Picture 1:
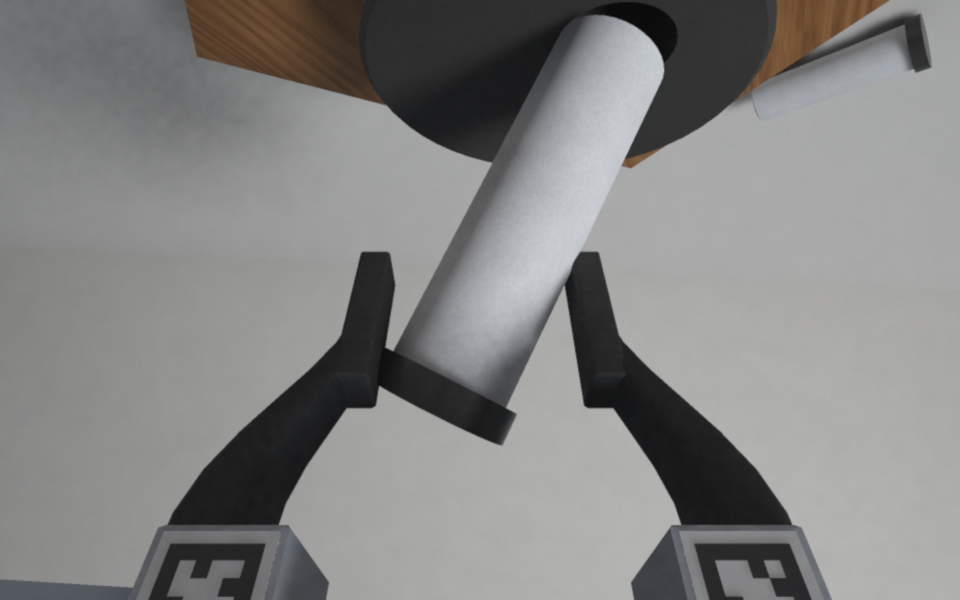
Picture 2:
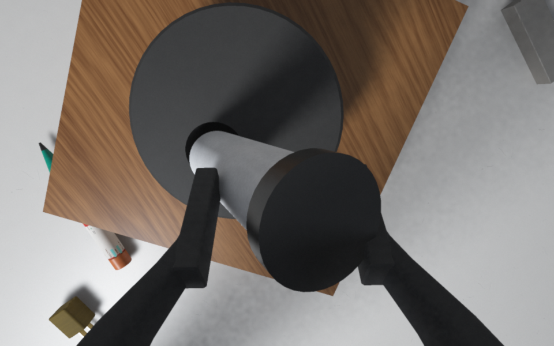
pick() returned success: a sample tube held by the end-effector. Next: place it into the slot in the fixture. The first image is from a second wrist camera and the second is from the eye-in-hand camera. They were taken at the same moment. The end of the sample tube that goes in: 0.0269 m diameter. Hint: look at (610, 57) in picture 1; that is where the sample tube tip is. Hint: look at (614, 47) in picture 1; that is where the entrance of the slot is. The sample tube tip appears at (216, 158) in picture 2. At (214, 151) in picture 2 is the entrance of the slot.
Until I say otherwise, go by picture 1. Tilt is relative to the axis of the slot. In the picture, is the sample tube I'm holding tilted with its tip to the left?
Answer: No
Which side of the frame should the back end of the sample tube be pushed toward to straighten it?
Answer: Right
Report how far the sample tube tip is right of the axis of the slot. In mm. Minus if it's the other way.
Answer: -1
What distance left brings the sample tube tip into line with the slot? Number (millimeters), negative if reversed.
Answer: -1
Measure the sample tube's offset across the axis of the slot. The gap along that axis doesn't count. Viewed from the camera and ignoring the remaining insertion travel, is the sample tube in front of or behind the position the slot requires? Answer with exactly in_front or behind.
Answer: in_front
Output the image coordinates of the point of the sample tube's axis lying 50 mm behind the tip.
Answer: (522, 234)
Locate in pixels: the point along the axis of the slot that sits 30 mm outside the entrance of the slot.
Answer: (614, 158)
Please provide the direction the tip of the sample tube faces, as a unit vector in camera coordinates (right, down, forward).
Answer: [0.44, -0.88, 0.17]
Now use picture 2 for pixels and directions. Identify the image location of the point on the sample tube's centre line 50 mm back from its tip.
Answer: (254, 180)
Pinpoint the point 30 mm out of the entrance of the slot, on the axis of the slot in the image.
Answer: (203, 164)
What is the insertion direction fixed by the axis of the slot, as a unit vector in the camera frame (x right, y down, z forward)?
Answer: [-0.04, -0.25, 0.97]
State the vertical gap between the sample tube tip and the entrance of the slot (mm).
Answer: 5 mm
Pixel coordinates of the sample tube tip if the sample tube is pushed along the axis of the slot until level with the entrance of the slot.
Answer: (218, 156)
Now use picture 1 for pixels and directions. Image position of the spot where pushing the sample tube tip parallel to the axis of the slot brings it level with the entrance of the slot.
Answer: (610, 40)
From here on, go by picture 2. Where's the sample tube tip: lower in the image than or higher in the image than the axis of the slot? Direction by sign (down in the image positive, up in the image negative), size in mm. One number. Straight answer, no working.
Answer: 3
